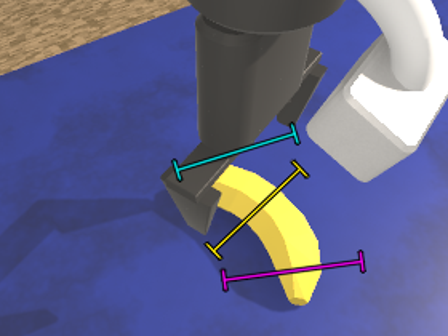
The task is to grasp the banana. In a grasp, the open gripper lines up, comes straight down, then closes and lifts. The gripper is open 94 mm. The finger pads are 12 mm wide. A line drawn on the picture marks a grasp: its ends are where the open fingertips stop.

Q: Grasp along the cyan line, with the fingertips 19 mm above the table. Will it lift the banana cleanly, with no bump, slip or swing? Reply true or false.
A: false
